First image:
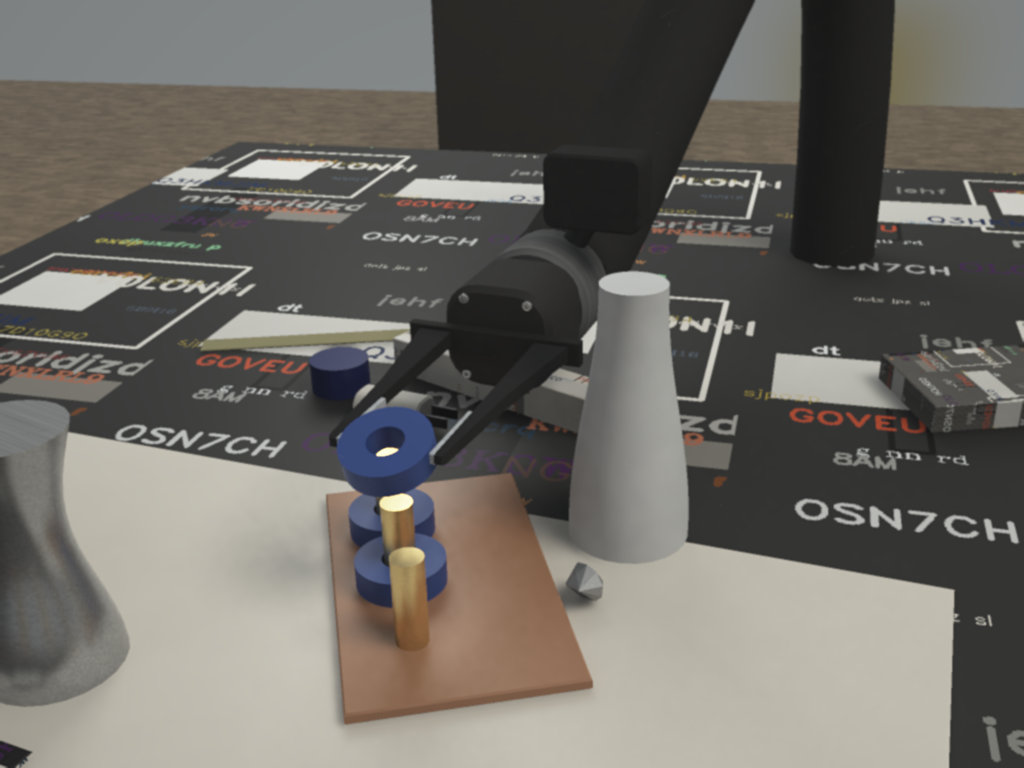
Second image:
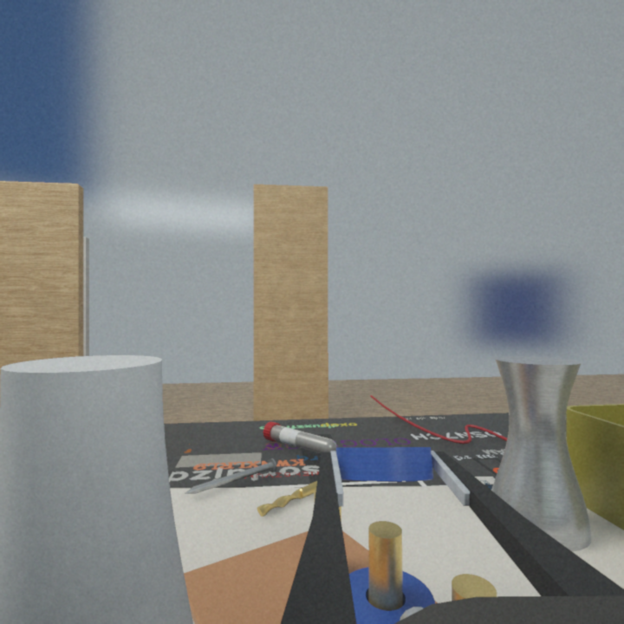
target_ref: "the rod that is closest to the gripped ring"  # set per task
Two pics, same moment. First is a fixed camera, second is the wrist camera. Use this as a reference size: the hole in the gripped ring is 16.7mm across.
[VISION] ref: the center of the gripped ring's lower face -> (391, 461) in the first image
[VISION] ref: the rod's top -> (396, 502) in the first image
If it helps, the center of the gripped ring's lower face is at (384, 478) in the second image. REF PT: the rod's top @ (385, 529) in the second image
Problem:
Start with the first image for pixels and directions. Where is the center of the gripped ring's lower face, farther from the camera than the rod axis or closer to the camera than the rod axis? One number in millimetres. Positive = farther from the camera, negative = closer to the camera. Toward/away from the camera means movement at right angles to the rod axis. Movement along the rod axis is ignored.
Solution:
-2
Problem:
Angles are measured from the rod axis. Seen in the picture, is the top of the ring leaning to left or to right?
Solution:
left
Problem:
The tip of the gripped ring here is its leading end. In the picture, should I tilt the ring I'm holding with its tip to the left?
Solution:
Yes
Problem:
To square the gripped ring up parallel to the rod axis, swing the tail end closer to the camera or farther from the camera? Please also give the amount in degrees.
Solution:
Farther, 16°
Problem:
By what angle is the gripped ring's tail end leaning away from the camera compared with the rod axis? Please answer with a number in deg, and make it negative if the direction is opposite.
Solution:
-16
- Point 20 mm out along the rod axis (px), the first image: (393, 461)
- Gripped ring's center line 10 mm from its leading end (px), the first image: (386, 444)
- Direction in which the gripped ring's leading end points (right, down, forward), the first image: [0.13, 0.73, 0.67]
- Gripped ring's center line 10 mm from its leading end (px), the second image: (382, 453)
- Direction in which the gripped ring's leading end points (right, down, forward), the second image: [0.00, 0.95, -0.32]
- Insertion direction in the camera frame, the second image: [0.00, 1.00, 0.00]
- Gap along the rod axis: 21 mm
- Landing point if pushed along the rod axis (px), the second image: (384, 527)
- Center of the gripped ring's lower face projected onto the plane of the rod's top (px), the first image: (394, 504)
